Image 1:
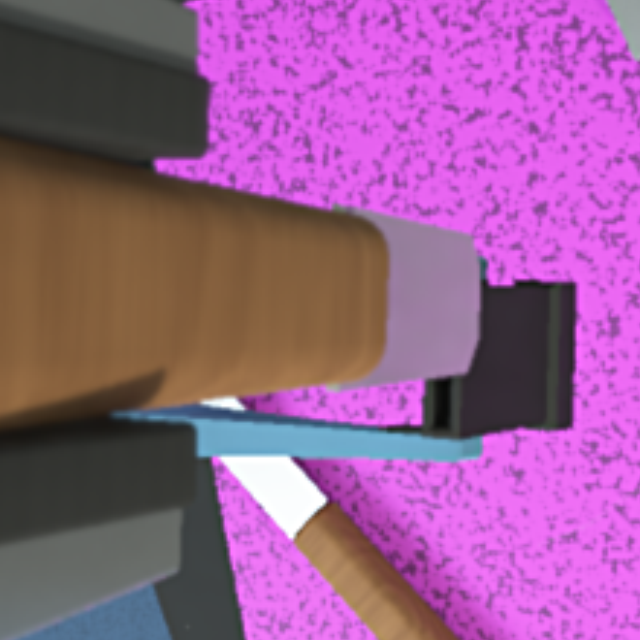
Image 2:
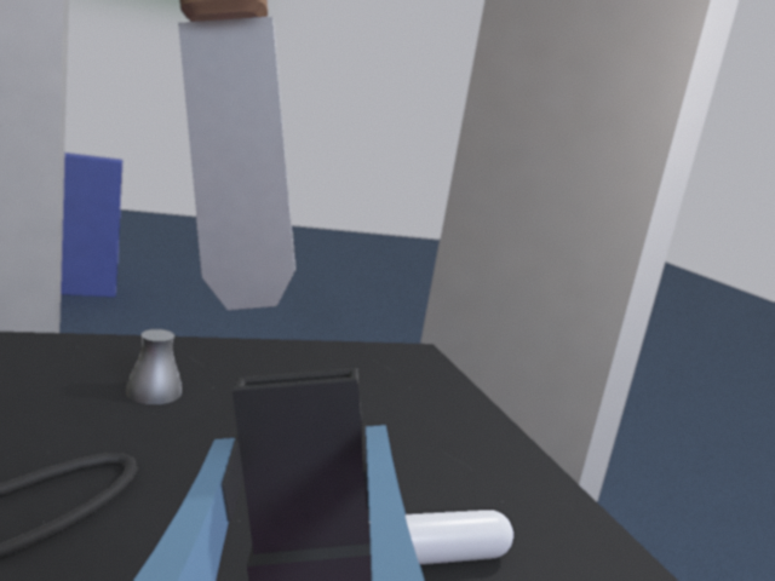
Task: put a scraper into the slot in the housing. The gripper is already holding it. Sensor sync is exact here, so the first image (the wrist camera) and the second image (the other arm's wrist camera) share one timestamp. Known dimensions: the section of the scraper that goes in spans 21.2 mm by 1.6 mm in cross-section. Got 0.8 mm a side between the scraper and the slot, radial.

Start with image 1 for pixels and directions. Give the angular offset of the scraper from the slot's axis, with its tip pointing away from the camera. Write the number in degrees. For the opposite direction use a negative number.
10
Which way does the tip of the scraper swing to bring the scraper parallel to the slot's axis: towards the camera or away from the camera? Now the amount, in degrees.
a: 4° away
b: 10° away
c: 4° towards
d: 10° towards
d
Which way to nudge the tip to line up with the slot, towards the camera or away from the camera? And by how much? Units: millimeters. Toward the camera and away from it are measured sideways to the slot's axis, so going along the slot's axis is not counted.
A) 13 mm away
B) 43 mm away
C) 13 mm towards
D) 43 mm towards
A
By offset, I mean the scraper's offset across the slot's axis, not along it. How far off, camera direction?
13 mm too close to the camera.
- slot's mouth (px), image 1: (441, 360)
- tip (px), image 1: (477, 303)
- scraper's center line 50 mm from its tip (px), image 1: (378, 299)
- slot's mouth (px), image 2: (296, 377)
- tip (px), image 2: (252, 307)
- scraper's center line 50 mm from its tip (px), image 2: (232, 89)
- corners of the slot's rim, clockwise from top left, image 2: (245, 379), (348, 370), (348, 376), (242, 384)
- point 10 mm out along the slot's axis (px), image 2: (291, 334)
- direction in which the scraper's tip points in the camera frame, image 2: [0.08, 1.00, 0.06]
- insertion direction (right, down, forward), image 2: [0.06, 0.97, 0.23]
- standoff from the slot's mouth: 13 mm
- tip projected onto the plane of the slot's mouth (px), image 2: (258, 362)
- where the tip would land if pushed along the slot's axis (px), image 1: (510, 304)
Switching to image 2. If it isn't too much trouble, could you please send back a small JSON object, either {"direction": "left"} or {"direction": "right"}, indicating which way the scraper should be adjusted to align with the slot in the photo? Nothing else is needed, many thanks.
{"direction": "right"}
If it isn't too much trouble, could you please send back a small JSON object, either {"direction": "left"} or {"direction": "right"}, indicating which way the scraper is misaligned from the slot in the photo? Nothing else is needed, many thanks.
{"direction": "left"}
